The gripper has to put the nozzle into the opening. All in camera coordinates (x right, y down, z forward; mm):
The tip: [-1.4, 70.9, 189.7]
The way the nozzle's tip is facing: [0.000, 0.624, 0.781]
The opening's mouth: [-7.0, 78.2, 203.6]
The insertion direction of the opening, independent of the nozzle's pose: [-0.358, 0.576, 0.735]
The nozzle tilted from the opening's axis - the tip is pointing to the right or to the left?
Right

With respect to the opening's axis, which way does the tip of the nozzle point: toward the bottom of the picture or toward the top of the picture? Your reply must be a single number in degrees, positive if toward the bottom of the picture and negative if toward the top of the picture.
0.5

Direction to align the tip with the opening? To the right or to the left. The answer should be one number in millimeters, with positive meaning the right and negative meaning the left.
0

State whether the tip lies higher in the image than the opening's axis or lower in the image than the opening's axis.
Lower
